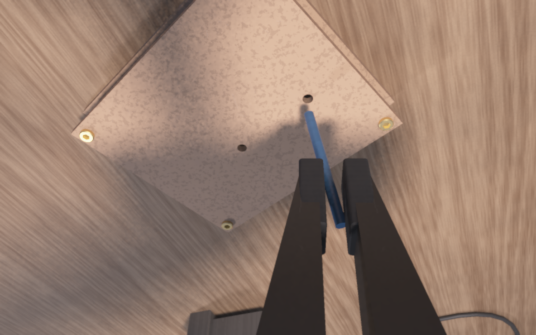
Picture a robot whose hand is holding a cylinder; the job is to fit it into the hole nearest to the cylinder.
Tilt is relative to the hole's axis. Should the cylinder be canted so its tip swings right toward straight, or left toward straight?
Right

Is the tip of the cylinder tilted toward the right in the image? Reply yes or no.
no

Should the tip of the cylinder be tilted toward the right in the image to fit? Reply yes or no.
yes

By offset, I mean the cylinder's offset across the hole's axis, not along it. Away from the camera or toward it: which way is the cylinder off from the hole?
away

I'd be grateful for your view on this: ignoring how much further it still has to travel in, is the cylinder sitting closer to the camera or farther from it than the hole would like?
farther

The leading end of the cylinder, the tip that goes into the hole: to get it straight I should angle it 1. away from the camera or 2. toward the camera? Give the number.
1

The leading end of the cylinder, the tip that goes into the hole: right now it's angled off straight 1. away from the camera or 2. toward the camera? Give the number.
2

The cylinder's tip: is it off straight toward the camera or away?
Toward, by 12°.
